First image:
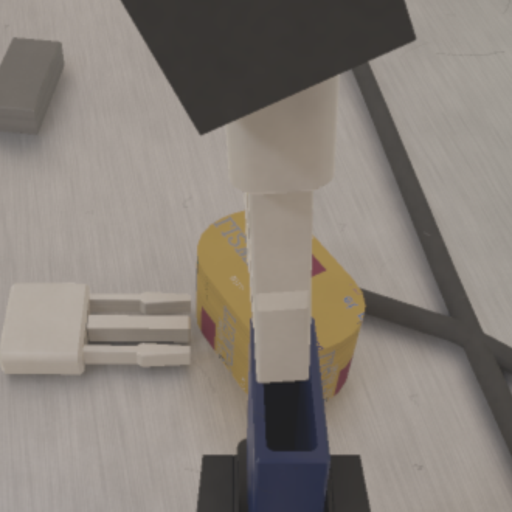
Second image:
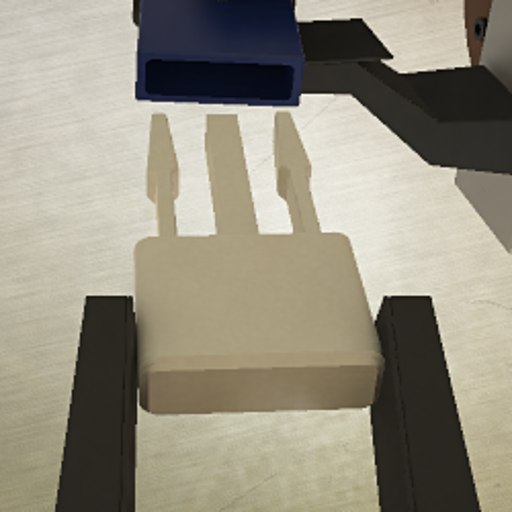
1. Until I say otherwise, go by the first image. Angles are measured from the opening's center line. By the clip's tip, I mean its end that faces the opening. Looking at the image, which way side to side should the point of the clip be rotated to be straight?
Left

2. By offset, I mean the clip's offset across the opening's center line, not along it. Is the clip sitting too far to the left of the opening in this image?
Yes

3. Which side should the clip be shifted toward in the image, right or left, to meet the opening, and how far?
Right, 1.8 mm

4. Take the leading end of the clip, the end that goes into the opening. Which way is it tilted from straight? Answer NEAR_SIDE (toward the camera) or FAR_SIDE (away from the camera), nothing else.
FAR_SIDE

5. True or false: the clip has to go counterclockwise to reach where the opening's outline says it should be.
False.

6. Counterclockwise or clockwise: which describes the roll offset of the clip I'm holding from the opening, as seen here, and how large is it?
Counterclockwise, 2°.
